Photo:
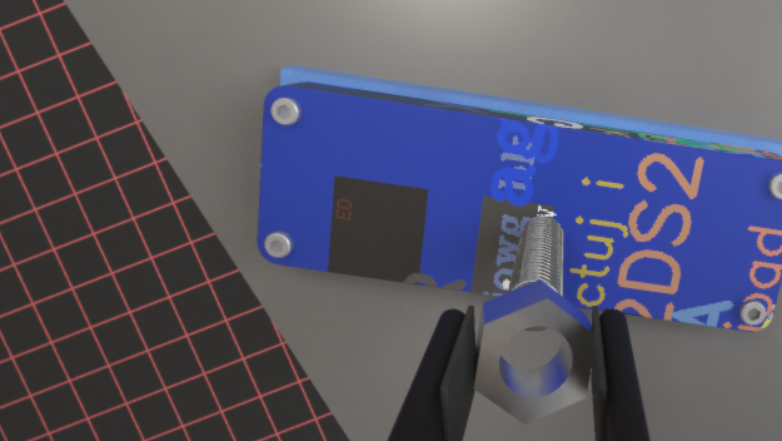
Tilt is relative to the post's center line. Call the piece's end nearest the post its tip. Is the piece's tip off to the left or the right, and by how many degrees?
The left, 9°
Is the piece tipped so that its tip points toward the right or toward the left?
Its tip points toward the left.
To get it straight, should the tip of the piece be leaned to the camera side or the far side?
Lean it 6° to the camera side.
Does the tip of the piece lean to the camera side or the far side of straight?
It leans to the far side, by 6°.
